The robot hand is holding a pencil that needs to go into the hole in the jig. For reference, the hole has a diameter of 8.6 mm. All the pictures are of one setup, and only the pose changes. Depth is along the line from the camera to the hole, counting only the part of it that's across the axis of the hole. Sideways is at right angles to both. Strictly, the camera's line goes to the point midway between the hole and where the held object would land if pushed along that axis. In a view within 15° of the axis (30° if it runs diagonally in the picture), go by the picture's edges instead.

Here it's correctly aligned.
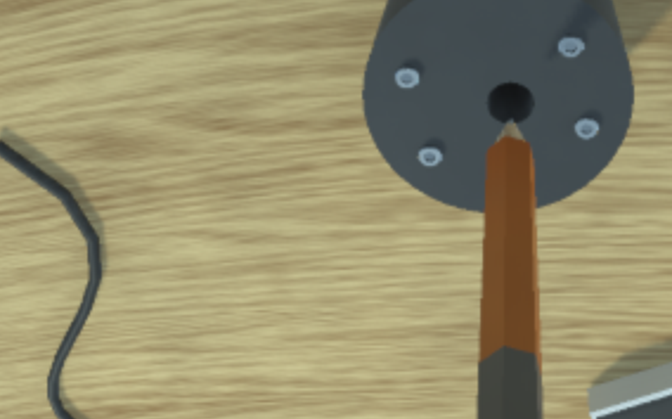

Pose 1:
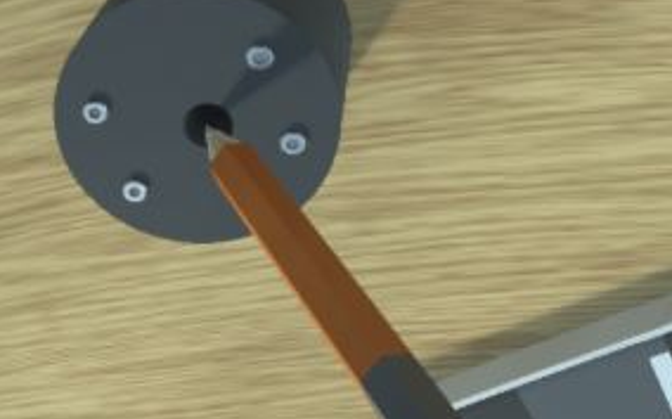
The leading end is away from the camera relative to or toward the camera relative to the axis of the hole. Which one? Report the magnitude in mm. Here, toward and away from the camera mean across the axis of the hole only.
0.1 mm toward
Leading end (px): (207, 128)
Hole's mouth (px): (208, 125)

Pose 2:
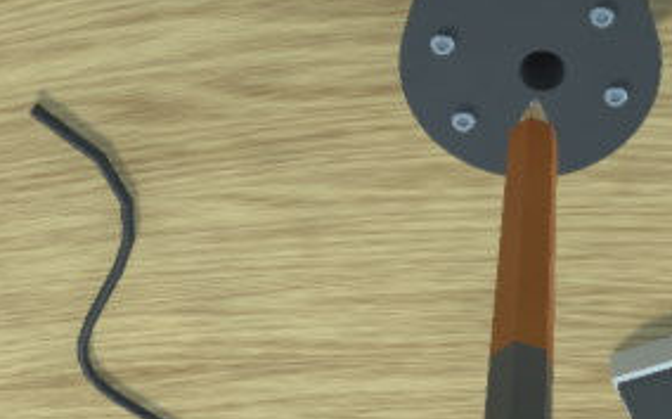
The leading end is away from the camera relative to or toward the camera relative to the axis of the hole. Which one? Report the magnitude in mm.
1.7 mm toward
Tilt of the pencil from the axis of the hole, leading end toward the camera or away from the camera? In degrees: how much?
2° toward
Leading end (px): (535, 101)
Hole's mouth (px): (542, 71)
